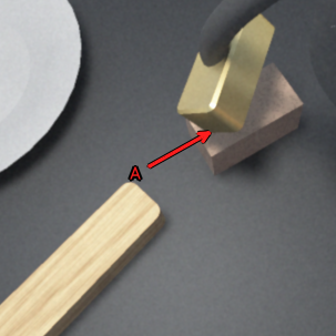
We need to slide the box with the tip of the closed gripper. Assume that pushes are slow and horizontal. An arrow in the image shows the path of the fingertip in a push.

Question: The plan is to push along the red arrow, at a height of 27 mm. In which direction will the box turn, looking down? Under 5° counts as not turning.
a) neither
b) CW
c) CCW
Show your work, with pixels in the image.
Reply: The push goes from (149, 166) to (208, 133).
In the image, it goes mostly right.
The center of mass is at (243, 119). Projected to the push's height, it's at (243, 113).
The push's line passes through the center of mass.
Pushing right, through the center of mass, slides it with almost no turn.
Answer: a
